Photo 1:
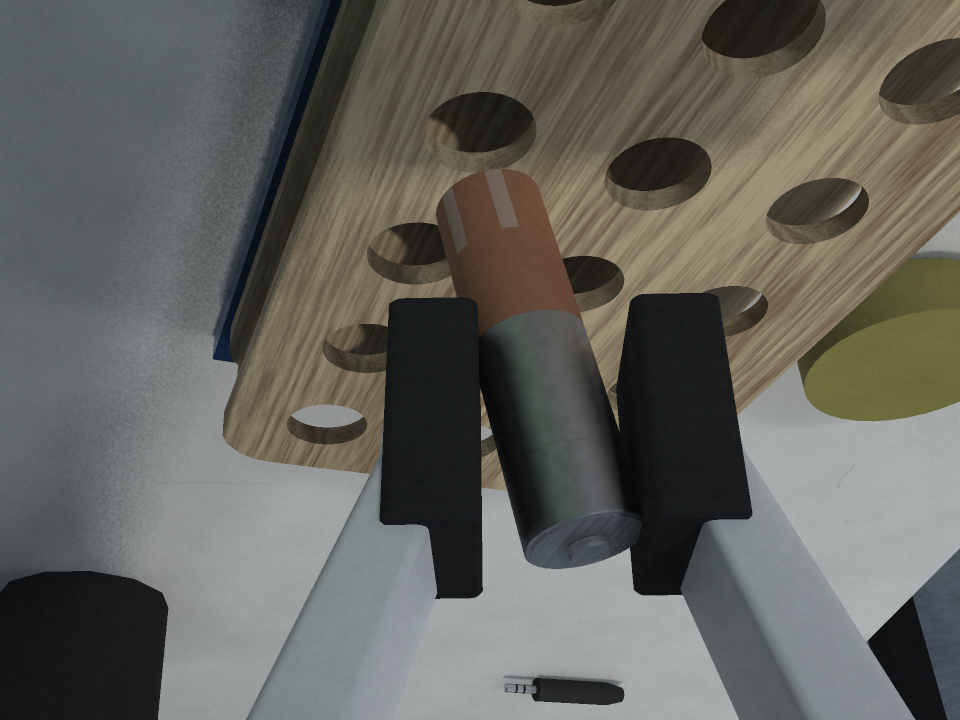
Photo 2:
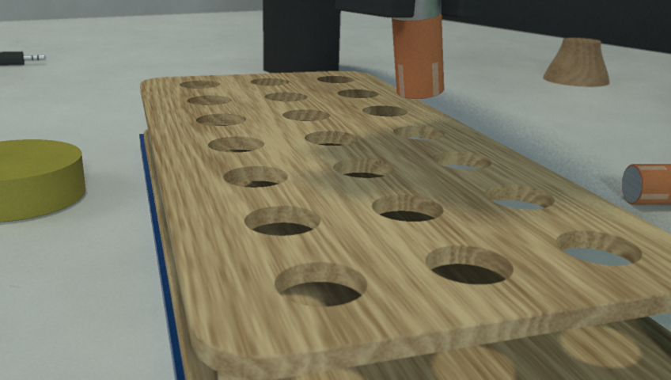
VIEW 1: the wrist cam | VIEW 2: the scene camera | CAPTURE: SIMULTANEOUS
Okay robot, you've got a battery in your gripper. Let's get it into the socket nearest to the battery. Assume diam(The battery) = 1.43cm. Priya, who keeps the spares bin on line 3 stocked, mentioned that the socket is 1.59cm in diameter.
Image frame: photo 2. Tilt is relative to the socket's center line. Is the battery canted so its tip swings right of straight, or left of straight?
Right
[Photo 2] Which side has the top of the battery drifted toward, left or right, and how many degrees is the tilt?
Left, 7°
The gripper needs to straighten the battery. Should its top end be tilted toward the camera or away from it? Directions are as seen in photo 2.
away
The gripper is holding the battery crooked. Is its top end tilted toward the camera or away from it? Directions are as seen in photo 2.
toward
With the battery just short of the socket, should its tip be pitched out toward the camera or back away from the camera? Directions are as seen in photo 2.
Out toward the camera
